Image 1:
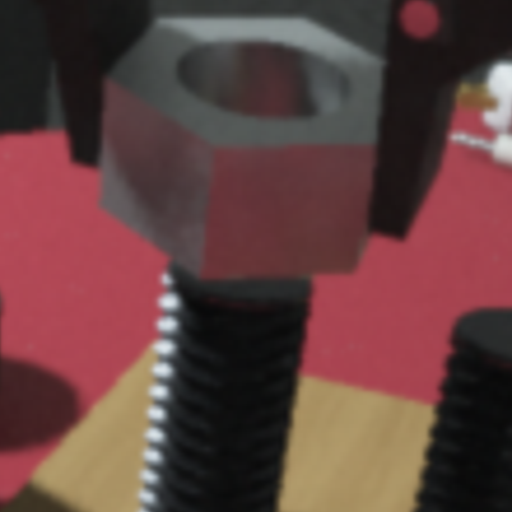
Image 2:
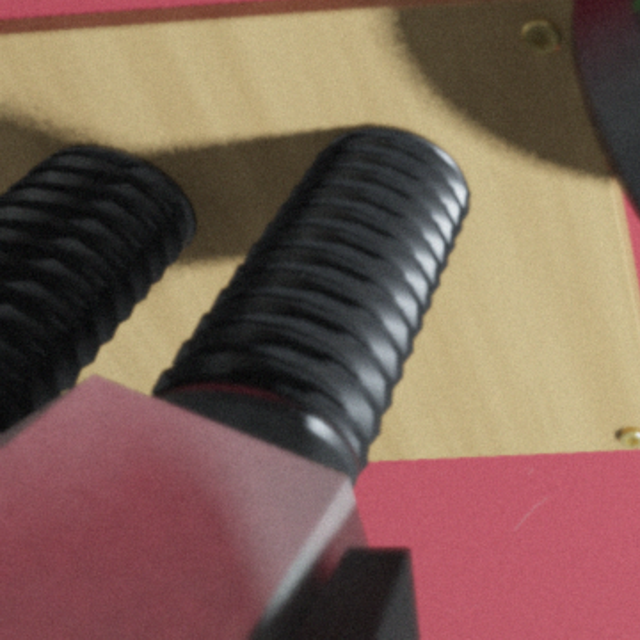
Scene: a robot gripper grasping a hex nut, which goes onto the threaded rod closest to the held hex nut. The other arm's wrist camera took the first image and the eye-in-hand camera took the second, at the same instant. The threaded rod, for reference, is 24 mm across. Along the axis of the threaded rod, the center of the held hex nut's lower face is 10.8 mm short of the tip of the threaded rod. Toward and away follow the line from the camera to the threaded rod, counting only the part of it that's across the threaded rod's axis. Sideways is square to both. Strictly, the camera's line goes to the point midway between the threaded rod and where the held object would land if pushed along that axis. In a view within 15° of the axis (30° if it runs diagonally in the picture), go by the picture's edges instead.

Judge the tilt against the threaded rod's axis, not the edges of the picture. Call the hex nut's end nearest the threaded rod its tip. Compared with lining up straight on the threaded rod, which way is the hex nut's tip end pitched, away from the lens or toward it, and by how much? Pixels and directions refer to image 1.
Away from the lens, 13.0°
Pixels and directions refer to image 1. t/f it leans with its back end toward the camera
true
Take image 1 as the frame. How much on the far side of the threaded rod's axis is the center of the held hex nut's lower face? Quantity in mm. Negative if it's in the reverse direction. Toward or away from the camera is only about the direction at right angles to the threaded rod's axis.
-1.1
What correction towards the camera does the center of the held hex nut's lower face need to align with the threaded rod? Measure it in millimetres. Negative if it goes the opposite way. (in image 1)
-1.1
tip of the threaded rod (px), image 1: x=241, y=272
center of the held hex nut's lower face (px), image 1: x=246, y=205
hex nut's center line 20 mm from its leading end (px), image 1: x=263, y=80
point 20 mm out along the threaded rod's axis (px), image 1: x=258, y=143
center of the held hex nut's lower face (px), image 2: x=180, y=565
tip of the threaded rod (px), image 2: x=243, y=464
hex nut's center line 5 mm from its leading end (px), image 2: x=138, y=618
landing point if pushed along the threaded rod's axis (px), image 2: x=240, y=457
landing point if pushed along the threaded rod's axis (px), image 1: x=237, y=274
